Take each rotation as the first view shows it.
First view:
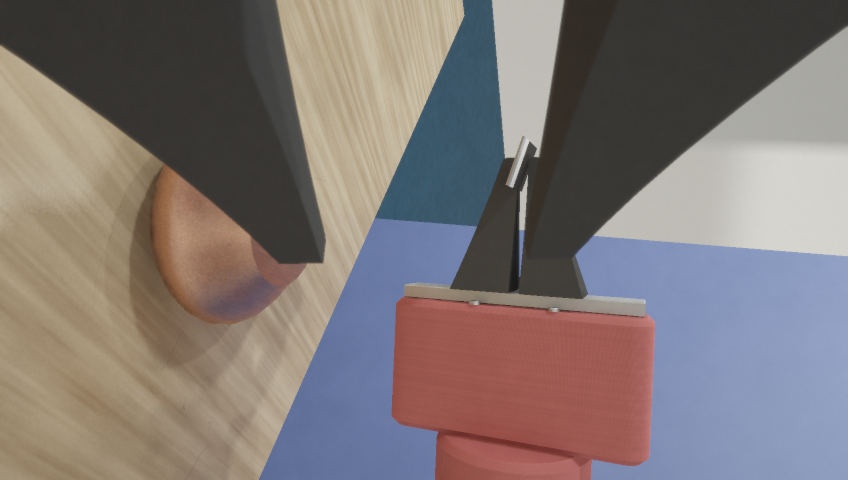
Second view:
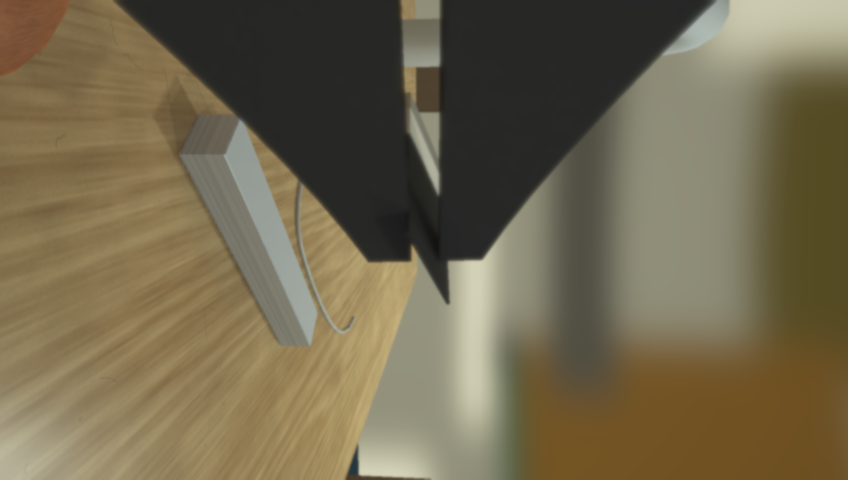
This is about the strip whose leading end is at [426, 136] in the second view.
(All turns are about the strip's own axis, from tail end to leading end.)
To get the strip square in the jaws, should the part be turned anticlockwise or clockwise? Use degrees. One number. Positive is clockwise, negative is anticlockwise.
-17
